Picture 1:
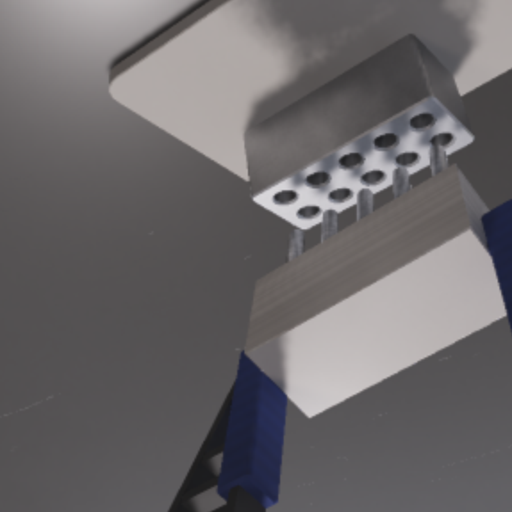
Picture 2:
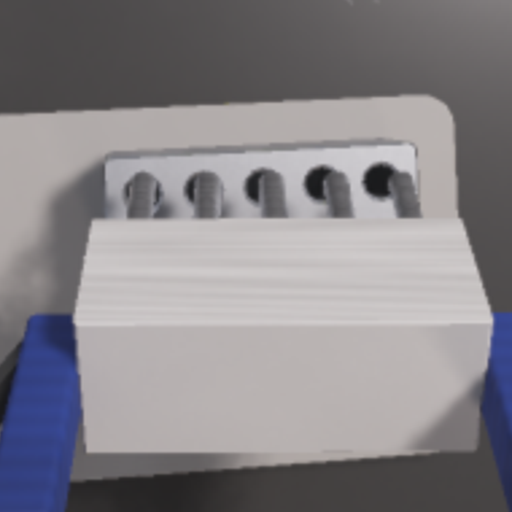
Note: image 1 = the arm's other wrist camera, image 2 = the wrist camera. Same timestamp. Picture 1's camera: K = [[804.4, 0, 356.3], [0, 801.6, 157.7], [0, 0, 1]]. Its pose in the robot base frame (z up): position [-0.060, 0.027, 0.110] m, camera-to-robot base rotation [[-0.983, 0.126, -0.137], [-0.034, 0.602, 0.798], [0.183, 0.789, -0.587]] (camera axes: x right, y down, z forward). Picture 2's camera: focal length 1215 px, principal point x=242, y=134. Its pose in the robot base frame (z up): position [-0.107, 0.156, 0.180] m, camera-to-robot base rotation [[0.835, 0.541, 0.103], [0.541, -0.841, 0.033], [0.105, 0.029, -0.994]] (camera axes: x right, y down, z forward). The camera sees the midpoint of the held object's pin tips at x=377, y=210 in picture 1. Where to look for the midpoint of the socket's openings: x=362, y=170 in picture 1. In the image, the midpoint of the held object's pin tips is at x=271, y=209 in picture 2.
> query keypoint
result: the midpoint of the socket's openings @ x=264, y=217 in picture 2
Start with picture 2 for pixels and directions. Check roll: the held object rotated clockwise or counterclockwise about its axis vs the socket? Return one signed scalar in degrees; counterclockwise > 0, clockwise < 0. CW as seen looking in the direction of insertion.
-1
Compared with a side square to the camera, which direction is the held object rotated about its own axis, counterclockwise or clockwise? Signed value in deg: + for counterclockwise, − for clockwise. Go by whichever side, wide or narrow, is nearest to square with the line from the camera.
-4
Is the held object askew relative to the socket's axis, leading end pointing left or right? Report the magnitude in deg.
5° right
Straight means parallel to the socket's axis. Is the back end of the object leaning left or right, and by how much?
Left, 5°
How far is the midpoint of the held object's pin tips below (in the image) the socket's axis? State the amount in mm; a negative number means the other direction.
-1.9
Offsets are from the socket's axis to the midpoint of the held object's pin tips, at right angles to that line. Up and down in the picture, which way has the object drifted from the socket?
Up
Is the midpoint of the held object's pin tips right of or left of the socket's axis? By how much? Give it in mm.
0.2 mm left
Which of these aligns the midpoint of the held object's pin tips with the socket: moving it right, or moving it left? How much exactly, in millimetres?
0.2 mm right
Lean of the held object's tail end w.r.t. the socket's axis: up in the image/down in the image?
Down
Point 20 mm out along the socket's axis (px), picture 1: x=383, y=258
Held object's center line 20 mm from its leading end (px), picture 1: x=380, y=272
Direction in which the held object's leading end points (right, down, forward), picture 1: [-0.01, -0.47, 0.88]
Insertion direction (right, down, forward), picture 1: [-0.18, -0.79, 0.59]
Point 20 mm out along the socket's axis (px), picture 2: x=286, y=234
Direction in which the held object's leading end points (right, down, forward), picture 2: [-0.01, -0.47, 0.88]
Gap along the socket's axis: 8.7 mm
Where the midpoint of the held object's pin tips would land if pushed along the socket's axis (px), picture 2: x=263, y=203
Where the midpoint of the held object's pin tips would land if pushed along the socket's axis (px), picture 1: x=368, y=173
